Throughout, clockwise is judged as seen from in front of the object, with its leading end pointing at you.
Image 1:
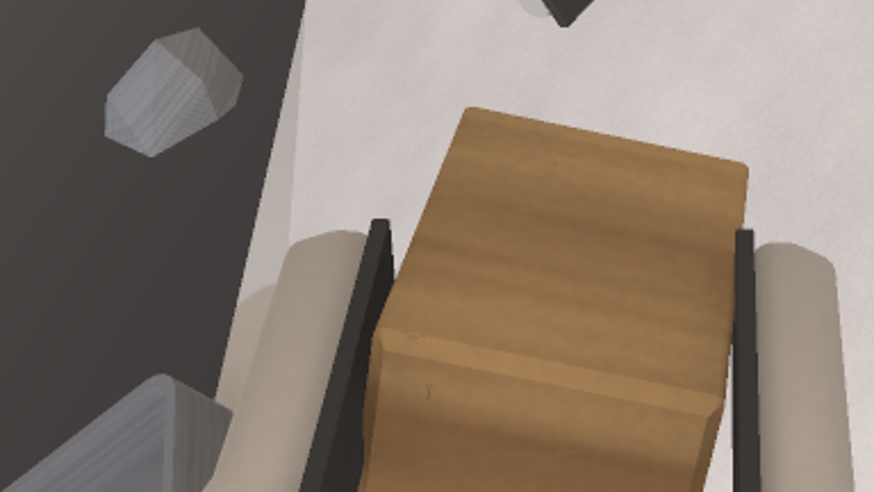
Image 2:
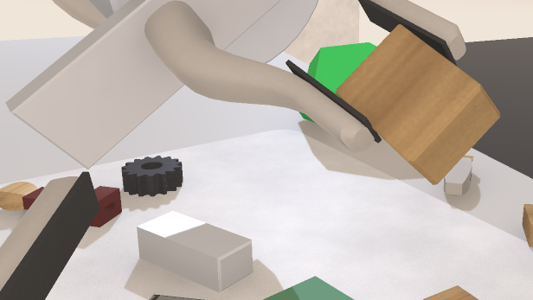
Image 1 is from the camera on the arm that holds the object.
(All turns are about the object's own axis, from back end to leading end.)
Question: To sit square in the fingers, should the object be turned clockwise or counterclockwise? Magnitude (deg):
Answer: Clockwise, 9.3°

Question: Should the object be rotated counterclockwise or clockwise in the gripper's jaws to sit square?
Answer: Clockwise
